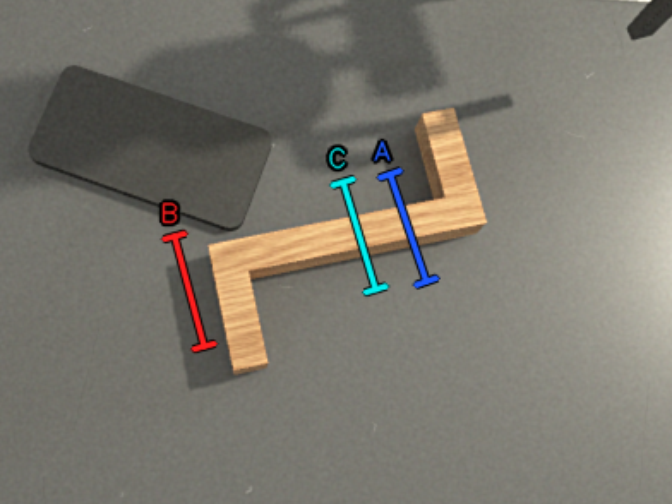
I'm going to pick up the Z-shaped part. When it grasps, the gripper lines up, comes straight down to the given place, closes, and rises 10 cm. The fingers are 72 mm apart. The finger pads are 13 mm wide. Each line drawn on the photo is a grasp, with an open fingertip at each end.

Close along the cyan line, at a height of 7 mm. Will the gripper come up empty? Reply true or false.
false
